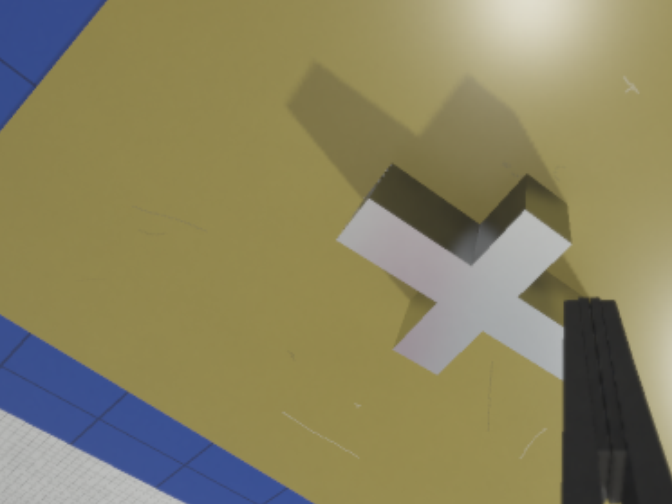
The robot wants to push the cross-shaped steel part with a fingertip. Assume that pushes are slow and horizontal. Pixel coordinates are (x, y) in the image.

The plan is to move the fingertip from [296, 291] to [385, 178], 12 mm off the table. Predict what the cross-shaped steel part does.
It slides, and turns clockwise by about 25° (seen from above).

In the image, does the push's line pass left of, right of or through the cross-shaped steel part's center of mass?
Left of it

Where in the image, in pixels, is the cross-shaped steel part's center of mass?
[481, 275]

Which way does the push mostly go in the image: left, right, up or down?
up
